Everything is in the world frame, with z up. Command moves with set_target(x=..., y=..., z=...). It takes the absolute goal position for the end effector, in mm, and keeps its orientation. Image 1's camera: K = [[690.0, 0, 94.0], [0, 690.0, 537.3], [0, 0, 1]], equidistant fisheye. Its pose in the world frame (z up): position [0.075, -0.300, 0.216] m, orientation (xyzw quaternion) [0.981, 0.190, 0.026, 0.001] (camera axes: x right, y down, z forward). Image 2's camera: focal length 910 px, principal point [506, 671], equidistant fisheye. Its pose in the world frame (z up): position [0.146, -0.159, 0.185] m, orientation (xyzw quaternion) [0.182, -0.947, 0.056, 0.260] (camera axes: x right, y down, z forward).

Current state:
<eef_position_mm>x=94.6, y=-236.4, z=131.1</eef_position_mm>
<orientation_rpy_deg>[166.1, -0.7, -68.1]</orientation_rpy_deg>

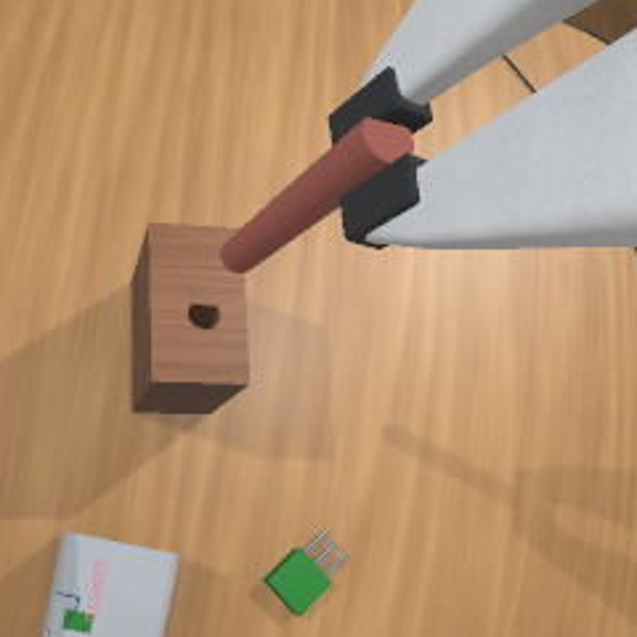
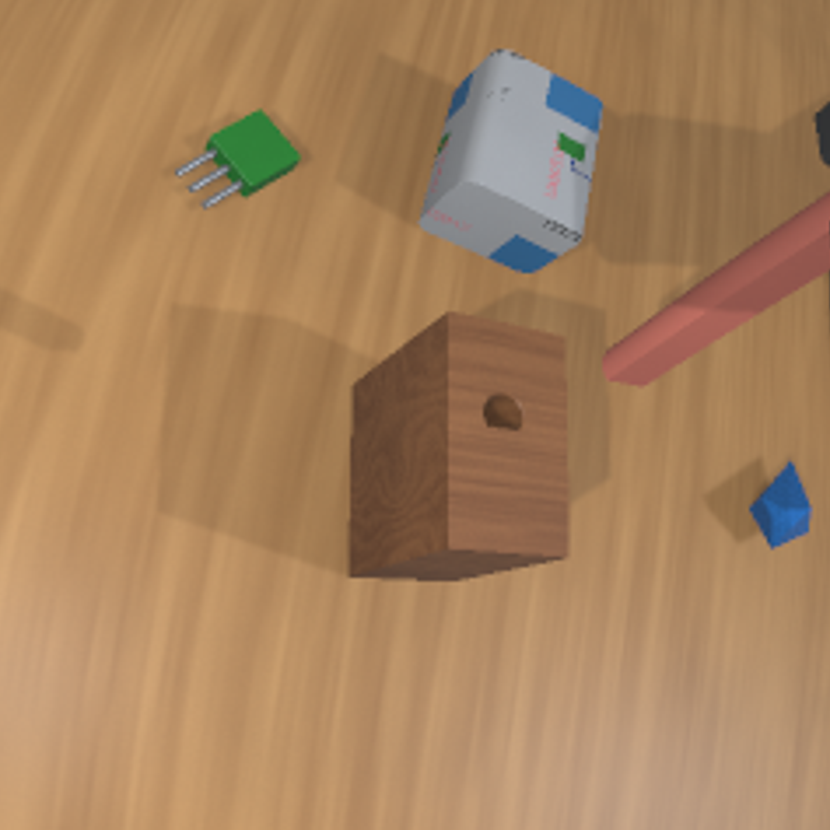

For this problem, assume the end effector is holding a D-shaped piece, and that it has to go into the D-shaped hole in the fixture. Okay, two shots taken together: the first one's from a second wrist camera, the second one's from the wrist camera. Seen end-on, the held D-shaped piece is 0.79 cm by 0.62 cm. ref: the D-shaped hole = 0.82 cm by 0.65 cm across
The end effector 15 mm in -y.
set_target(x=94.6, y=-251.4, z=131.1)
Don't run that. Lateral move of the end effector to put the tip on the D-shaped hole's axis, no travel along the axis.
set_target(x=95.2, y=-238.2, z=131.1)
